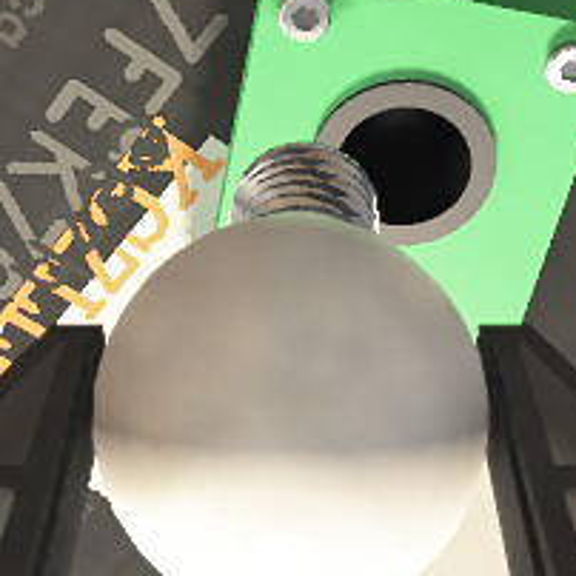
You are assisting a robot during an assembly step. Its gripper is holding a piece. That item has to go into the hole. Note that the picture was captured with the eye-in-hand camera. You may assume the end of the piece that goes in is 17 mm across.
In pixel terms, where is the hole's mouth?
(403, 168)
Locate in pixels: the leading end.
(304, 202)
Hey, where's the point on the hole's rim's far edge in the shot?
(406, 225)
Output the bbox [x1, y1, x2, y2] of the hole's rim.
[335, 106, 471, 225]
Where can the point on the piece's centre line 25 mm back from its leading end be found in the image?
(296, 326)
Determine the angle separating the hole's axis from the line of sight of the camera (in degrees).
29
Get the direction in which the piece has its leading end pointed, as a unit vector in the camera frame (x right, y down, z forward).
[0.04, -0.45, 0.89]
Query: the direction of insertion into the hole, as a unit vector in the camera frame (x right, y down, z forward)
[0.01, -0.48, 0.88]
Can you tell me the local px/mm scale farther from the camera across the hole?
6.7
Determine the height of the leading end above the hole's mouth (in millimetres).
15.5
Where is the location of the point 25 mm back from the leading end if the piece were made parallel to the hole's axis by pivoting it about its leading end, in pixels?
(302, 333)
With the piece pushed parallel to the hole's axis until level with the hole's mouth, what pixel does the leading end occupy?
(305, 141)
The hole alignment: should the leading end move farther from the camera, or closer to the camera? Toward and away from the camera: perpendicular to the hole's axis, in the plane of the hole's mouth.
Farther
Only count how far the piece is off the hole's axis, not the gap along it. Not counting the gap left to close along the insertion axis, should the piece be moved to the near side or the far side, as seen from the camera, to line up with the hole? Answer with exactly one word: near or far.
far
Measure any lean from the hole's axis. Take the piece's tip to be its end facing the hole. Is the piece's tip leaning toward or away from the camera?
It's leaning away from the camera.
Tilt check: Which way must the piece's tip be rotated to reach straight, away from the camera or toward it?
The tip must be rotated 2° toward the camera.
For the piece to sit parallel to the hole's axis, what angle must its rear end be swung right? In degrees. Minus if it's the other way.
1
